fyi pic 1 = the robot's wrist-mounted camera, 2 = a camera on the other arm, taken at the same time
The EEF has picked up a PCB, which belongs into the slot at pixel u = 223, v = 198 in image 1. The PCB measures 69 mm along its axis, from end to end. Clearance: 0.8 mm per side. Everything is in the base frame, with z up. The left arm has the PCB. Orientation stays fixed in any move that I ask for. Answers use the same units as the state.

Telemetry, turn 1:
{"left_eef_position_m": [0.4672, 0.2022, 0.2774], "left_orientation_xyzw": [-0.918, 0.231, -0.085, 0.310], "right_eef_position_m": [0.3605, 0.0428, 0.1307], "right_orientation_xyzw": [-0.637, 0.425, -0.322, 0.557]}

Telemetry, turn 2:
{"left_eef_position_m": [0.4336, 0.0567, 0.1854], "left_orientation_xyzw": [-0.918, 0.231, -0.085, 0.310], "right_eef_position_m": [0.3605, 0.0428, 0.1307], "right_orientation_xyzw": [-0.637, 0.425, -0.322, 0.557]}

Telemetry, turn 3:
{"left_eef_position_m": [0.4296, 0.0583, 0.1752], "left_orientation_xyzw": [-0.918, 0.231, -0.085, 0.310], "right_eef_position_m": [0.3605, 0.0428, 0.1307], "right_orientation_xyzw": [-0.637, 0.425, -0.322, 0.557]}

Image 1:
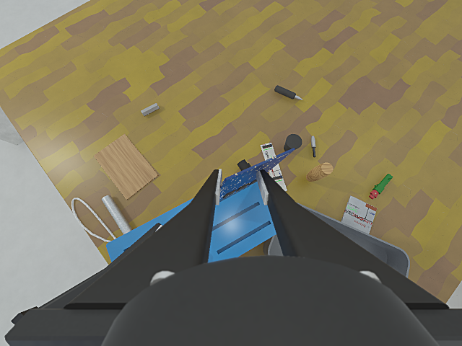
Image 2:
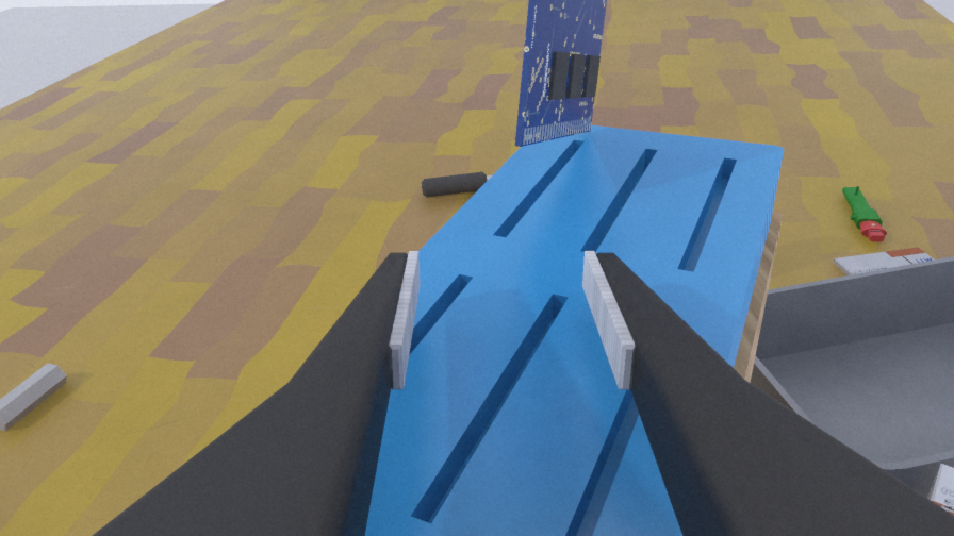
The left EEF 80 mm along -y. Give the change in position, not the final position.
[0.0000, -0.0800, 0.0000]
